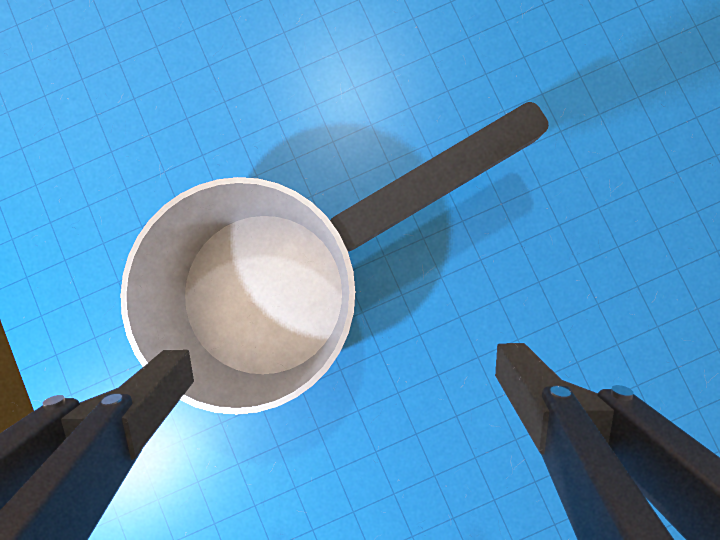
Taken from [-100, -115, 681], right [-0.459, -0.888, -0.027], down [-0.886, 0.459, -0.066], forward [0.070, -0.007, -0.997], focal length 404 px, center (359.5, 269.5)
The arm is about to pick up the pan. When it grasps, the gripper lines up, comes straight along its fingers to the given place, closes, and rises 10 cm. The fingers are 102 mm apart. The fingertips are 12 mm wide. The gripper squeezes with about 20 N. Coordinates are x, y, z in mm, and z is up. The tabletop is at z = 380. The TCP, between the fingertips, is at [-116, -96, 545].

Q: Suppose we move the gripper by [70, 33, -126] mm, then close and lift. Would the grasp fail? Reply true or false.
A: true

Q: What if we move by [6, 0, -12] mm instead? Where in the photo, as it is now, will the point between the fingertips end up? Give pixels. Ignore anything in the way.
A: [337, 343]

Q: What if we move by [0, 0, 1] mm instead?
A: [342, 363]
